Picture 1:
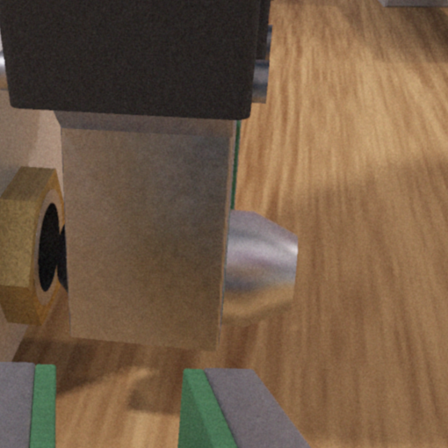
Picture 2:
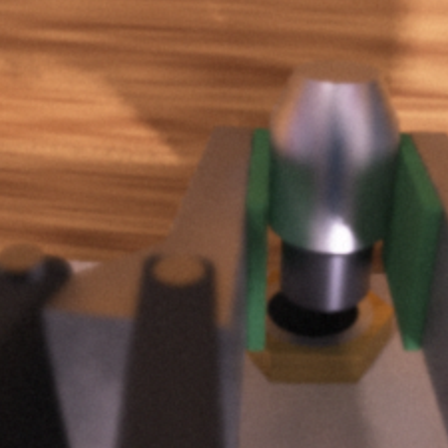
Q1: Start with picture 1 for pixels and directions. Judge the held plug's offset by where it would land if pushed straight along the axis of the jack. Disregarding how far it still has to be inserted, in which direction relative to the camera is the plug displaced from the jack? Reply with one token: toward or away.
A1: toward

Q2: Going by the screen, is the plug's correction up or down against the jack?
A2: The correction is up on the screen.

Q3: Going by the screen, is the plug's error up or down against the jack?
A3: The error is down on the screen.
